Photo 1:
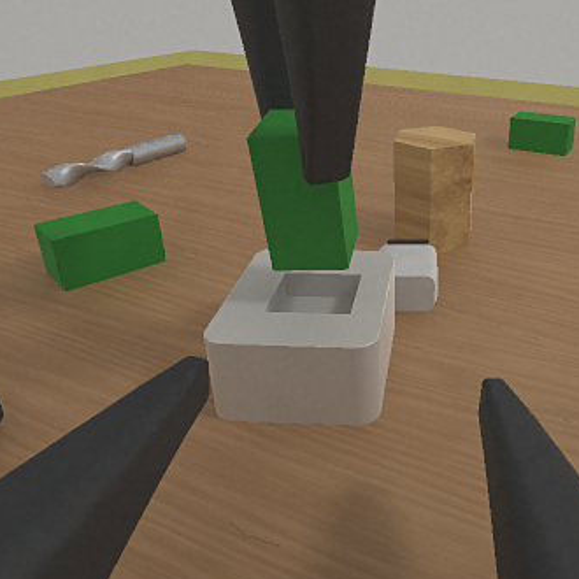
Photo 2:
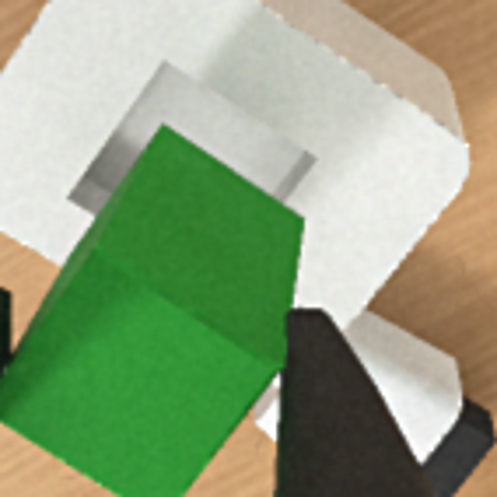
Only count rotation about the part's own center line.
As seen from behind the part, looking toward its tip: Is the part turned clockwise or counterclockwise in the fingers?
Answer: Clockwise
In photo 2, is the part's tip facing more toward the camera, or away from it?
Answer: Away
